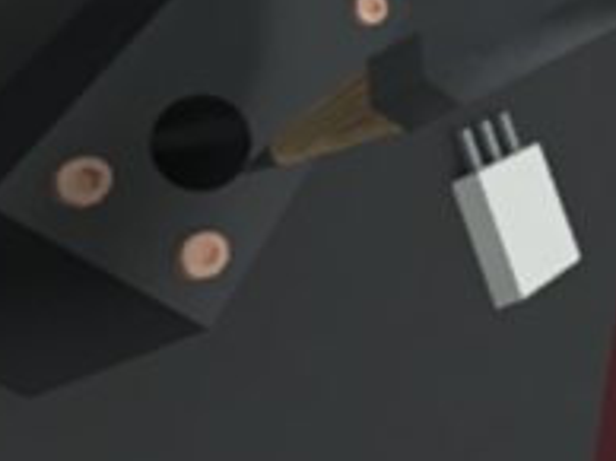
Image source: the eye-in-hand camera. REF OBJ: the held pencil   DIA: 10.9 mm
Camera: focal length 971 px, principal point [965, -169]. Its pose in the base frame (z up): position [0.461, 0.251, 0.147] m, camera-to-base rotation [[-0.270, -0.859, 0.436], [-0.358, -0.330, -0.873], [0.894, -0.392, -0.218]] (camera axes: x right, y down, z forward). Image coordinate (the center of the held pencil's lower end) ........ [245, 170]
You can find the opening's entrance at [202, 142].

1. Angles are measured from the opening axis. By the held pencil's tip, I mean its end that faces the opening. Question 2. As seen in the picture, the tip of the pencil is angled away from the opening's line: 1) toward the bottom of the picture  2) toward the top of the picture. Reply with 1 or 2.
1

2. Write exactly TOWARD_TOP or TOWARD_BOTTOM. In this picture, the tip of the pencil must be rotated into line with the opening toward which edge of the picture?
TOWARD_TOP

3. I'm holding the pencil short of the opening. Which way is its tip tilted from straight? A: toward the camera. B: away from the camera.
A

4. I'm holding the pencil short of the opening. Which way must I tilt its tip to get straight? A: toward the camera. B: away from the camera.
B

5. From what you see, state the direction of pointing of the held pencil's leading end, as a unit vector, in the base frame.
[-0.08, 0.02, -1.00]

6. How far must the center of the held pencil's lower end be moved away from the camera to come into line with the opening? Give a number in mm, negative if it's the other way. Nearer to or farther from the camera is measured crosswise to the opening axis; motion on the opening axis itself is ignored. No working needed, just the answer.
-1

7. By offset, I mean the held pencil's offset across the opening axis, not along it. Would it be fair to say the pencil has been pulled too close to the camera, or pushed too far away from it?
pushed

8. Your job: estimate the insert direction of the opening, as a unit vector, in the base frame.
[0.00, 0.00, -1.00]

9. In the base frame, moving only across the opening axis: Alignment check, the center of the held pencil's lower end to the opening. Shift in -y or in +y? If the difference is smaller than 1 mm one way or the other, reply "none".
+y
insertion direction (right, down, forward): [-0.89, 0.39, 0.22]
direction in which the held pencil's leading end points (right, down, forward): [-0.88, 0.45, 0.17]
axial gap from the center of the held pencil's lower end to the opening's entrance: 3 mm
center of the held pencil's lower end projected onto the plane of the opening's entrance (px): [225, 178]
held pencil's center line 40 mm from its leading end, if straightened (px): [517, 52]
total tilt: 4.7°
